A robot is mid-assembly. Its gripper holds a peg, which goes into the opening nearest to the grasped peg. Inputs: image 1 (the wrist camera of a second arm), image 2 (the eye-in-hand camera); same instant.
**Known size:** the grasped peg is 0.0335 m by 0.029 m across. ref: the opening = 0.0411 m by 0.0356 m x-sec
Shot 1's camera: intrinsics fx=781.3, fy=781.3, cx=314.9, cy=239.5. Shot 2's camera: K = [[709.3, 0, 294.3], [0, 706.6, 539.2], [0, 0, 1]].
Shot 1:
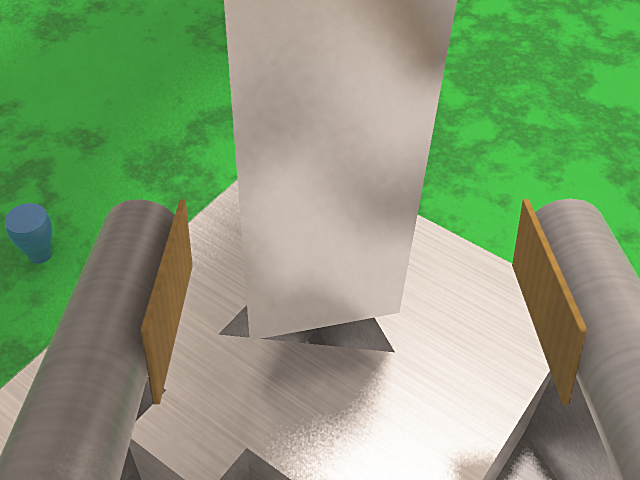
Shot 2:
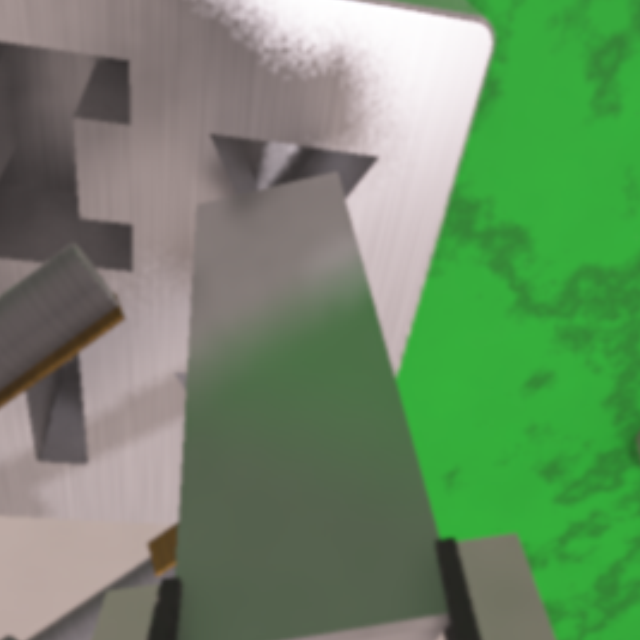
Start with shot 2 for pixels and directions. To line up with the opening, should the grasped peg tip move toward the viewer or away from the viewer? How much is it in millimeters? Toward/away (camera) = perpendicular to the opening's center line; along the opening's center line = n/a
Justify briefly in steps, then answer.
Shot 2: tip at (275, 226), opening at (289, 196)
Shot 1: tip at (315, 293), opening at (311, 301)
Let g be the gap along the axis, d the offset away from shot 2's camera, and s the offset to the right in shot 2
s ≈ -4.6 mm
In shot 2 it looks 5.9 mm out along the axis: 0.37 g + 0.93 d + 0.03 s = 5.9
In shot 1 it looks 1.8 mm out along the axis: 0.59 g - 0.27 d + 0.76 s = 1.8
Solving: g = 10.1 mm, d = 2.5 mm
So: toward, 2.5 mm
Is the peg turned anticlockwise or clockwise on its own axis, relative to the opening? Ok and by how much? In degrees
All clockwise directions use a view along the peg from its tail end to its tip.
anticlockwise, 20°
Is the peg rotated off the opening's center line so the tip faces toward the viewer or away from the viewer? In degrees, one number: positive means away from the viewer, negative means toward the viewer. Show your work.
If it were straight, the peg would be seen about 24° from end-on
It's seen about 24° from end-on
Its tail end leans 24 - 24 = 0°
So: 0
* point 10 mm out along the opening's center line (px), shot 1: (312, 276)
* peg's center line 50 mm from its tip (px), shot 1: (321, 127)
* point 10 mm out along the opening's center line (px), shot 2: (292, 213)
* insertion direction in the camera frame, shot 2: [-0.07, -0.74, 0.67]
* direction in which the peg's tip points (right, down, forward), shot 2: [-0.07, -0.74, 0.67]
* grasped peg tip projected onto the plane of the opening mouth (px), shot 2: (272, 209)
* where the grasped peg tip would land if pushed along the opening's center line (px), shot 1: (314, 319)
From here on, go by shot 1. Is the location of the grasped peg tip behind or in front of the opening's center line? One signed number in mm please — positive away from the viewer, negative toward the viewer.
-5.1
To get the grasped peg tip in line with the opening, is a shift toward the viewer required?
no
